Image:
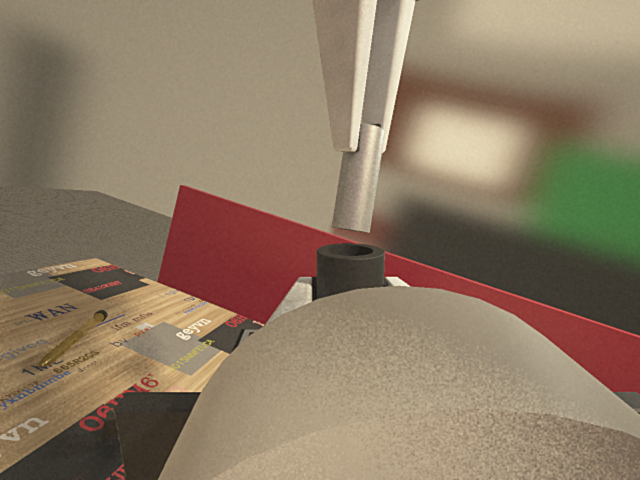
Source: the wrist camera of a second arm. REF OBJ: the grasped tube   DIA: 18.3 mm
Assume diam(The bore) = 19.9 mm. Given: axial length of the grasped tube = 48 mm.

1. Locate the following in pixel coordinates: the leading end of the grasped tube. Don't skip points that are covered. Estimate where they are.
[350, 230]

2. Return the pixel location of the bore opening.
[350, 250]

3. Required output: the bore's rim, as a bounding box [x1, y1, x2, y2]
[327, 245, 373, 255]

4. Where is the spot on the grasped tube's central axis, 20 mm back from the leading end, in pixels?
[356, 188]

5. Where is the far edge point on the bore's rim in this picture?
[350, 245]

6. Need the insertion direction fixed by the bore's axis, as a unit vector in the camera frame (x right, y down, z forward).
[0.00, 0.98, 0.20]

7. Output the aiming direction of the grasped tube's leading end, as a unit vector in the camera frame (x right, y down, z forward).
[-0.15, 0.99, 0.01]

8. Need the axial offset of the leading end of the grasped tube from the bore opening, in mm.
6

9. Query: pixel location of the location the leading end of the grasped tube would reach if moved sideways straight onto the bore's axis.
[350, 236]

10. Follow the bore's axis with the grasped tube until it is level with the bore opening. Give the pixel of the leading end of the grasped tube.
[350, 242]

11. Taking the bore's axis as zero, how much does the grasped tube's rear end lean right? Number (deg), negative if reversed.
8

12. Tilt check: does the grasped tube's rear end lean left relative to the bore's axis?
no

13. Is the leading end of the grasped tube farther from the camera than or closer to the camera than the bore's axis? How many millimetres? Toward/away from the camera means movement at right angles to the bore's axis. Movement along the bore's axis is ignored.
17 mm farther

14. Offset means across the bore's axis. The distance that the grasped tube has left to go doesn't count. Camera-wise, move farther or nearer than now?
Nearer

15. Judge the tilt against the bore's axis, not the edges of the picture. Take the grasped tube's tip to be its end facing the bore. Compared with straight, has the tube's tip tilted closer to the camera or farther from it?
Closer to the camera.
